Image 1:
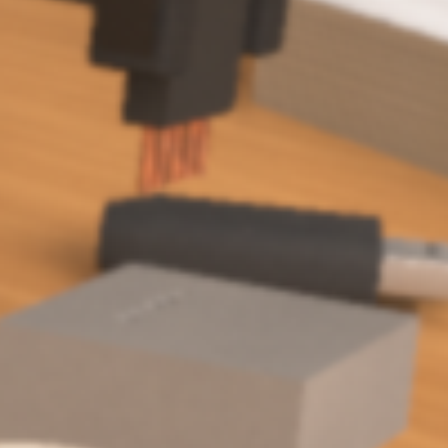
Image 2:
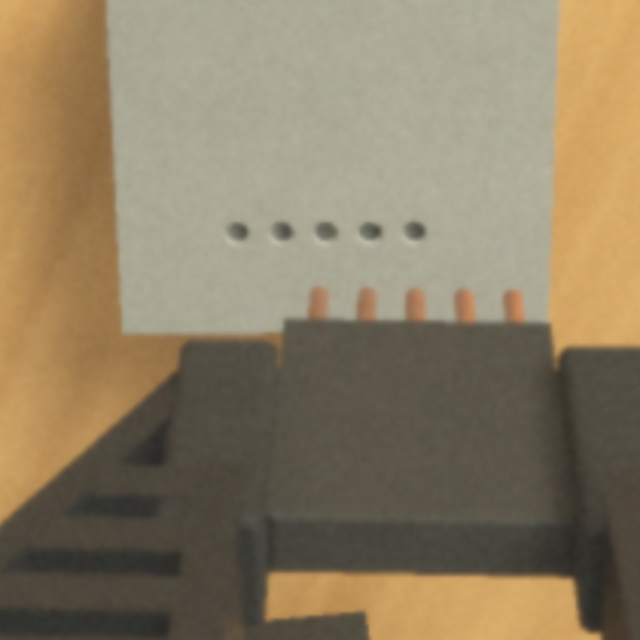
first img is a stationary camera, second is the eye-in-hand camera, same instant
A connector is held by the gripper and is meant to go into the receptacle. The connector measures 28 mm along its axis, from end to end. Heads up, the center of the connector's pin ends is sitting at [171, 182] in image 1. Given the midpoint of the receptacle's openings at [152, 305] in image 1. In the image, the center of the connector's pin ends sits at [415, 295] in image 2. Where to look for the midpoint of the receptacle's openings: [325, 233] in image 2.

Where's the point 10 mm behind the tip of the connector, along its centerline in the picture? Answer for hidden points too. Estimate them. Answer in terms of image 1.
[182, 79]

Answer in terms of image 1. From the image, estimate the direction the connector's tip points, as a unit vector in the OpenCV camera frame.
[-0.09, 0.97, 0.21]

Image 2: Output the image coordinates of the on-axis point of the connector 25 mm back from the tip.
[420, 519]

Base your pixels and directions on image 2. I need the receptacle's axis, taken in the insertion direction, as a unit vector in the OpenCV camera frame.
[0.02, -0.36, 0.93]

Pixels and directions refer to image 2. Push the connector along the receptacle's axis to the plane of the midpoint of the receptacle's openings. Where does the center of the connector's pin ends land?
[408, 198]

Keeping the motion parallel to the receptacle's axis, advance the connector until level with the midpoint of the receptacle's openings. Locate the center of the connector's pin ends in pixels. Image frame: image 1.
[157, 322]

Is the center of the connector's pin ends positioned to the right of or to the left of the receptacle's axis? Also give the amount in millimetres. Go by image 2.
right, 7 mm

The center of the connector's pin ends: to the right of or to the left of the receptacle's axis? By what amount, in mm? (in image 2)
right, 7 mm

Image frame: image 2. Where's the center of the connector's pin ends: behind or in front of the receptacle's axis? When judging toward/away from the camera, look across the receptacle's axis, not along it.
in front

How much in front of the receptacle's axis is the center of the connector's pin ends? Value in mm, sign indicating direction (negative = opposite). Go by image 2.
3
